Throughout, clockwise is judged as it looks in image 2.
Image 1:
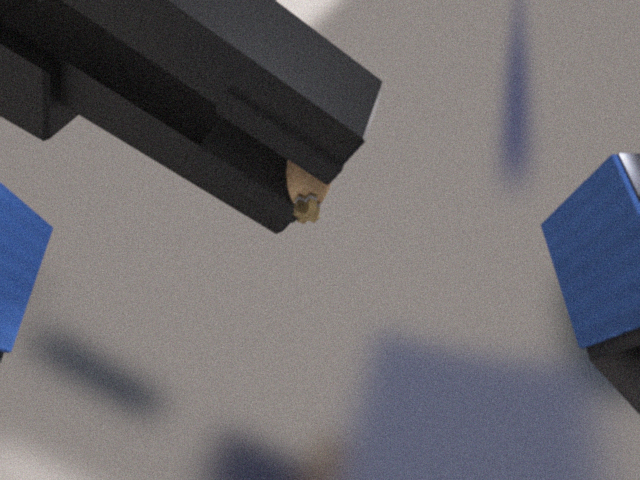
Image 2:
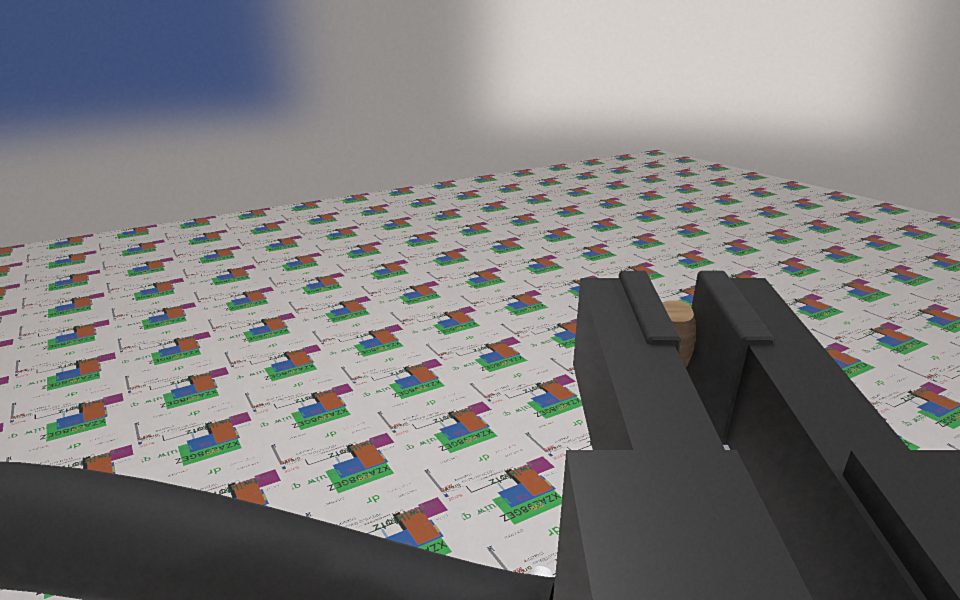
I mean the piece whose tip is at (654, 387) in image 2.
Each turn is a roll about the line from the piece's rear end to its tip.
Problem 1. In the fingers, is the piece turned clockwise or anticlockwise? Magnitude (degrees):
0 degrees

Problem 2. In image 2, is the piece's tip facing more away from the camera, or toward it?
away
